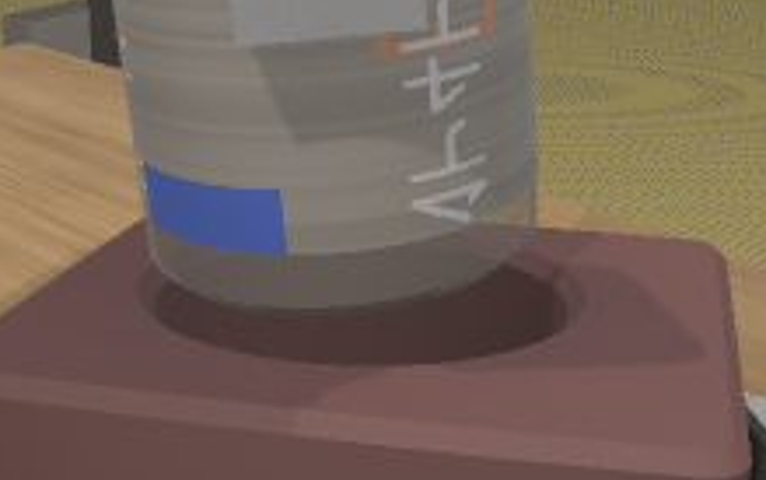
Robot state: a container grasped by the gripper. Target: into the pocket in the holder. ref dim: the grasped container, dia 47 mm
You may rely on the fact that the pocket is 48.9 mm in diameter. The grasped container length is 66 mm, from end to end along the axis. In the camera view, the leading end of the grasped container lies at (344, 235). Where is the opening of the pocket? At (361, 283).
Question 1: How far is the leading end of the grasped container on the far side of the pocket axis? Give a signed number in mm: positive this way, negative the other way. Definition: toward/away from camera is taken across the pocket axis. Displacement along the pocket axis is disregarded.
6.3

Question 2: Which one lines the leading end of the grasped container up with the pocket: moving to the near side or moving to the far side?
near side

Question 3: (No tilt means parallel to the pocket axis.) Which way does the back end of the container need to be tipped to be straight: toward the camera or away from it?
The back end needs to be tipped away from the camera.

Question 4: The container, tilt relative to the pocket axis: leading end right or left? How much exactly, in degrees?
right, 6 degrees

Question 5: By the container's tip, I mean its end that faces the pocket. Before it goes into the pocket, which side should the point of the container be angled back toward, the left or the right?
It should be angled back toward the left.
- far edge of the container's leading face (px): (344, 172)
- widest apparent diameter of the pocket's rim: 416 px
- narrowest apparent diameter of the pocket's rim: 130 px
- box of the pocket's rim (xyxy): [153, 228, 569, 358]
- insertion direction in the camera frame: [-0.02, 0.95, 0.31]
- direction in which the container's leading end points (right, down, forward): [0.07, 0.90, 0.43]
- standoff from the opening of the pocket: 4.1 mm
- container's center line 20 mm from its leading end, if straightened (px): (346, 70)
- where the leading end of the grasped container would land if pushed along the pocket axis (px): (343, 267)
